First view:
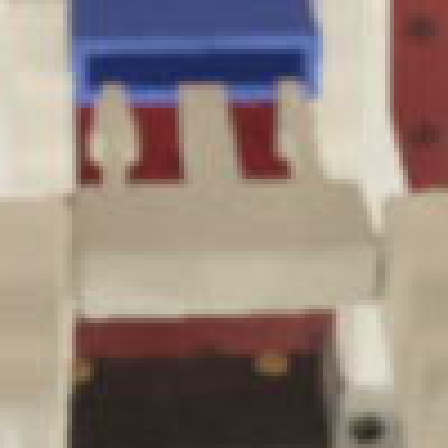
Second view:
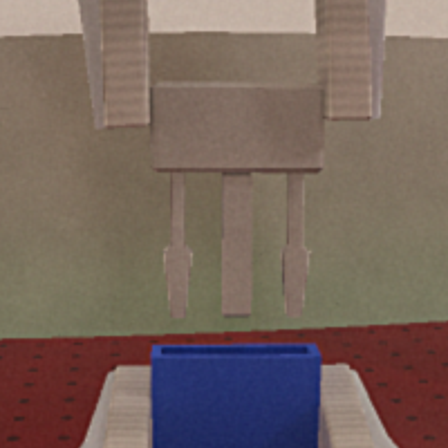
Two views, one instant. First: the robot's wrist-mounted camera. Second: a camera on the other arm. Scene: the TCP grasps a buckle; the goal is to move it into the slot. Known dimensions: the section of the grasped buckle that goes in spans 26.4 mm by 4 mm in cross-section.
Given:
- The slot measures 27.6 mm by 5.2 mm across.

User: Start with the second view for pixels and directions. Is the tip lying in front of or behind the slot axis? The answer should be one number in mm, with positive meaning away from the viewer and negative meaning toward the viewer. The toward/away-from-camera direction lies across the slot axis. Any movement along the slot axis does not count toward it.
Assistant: -0.5
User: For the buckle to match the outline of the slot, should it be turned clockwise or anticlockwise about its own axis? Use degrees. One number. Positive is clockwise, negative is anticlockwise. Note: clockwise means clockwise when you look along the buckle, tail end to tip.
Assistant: 0
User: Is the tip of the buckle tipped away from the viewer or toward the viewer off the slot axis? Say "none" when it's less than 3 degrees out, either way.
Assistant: none
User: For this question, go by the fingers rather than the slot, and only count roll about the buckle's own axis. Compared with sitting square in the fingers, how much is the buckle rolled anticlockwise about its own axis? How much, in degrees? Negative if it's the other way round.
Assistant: 0
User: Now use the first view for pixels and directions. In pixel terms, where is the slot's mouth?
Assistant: (196, 69)
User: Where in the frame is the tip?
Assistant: (200, 98)
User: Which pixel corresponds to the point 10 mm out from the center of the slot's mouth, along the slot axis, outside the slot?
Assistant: (202, 105)
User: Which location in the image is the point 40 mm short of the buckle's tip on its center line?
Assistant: (229, 278)
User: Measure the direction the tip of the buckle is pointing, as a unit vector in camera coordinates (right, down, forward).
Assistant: [-0.06, -0.36, 0.93]
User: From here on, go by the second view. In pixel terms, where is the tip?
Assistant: (236, 314)
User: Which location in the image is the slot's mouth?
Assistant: (235, 350)
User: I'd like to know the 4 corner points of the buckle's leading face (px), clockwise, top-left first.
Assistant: (171, 312), (299, 311), (302, 317), (170, 317)
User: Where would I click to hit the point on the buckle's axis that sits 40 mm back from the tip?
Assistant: (237, 93)
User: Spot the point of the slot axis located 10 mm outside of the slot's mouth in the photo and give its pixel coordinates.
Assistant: (236, 298)
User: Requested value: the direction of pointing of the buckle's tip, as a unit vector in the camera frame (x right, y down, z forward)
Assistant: [0.00, 0.99, 0.16]
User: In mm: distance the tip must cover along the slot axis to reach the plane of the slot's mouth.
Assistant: 7.0 mm
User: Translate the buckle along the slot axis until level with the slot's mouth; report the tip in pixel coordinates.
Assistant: (235, 351)
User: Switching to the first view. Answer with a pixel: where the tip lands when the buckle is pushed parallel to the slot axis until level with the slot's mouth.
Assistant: (196, 73)
